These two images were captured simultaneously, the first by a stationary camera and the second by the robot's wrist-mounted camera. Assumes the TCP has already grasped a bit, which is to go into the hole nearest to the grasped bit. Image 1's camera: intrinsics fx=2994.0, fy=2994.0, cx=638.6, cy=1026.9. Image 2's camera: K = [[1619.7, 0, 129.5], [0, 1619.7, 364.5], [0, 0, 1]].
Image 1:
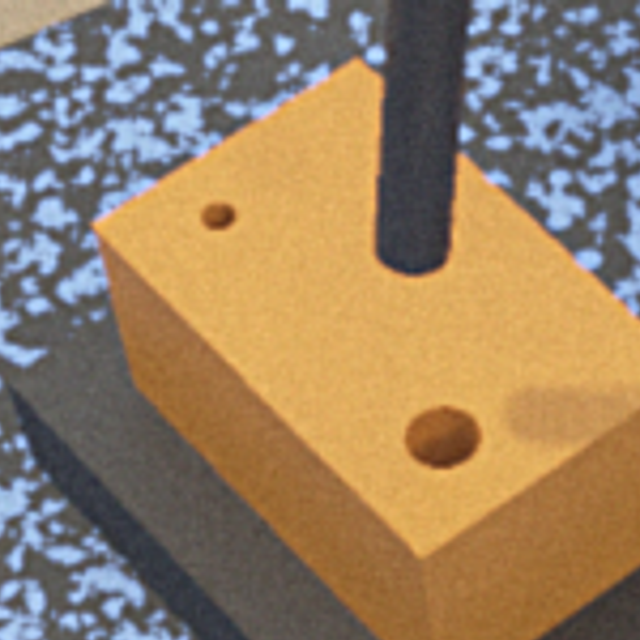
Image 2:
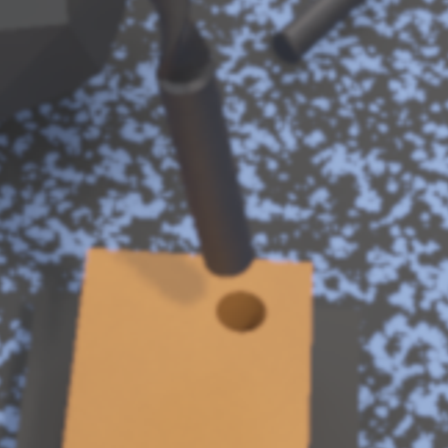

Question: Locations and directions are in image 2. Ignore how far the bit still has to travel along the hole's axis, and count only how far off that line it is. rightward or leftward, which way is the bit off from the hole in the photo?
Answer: leftward

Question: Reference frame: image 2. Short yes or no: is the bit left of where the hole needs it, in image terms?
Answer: Yes

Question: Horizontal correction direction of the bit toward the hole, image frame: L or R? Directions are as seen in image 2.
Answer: R

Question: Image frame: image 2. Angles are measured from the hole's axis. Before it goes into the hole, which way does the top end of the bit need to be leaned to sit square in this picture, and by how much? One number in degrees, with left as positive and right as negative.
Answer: -11°

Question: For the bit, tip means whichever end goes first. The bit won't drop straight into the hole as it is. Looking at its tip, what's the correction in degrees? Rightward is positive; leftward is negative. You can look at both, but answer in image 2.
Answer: -11°

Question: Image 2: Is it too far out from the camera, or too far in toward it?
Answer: Too far in toward the camera, 4.7 mm.

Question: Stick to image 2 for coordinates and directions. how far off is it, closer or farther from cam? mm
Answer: closer, 4.7 mm
